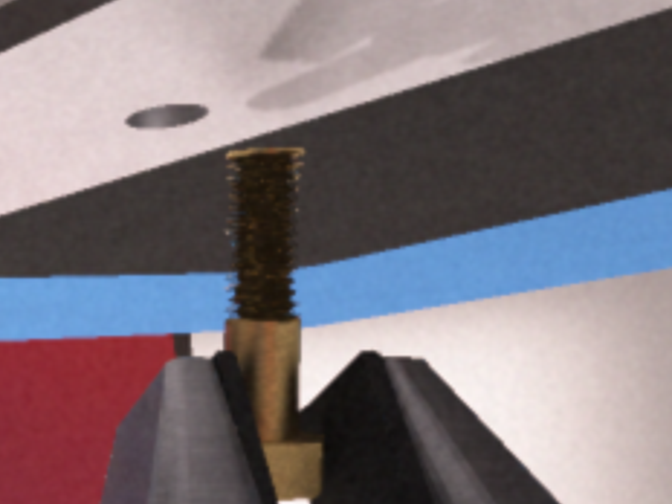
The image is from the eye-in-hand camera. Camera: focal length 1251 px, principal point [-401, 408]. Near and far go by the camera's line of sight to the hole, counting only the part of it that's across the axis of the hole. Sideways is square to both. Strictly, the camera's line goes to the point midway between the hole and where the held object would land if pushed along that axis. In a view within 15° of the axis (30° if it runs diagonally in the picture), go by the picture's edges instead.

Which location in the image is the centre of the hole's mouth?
[166, 116]

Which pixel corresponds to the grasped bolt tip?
[264, 150]

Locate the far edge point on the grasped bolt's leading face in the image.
[264, 152]

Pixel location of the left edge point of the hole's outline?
[125, 122]

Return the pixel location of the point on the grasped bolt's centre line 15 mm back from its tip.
[262, 329]

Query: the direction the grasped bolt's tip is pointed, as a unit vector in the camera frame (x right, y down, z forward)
[-0.04, -0.99, -0.11]

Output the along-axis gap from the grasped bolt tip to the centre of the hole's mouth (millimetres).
3.5 mm

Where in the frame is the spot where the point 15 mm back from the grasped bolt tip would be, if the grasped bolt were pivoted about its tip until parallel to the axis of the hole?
[274, 327]

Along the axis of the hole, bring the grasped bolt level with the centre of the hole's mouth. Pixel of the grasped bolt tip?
[262, 109]

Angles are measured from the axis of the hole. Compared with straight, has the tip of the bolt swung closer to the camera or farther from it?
closer
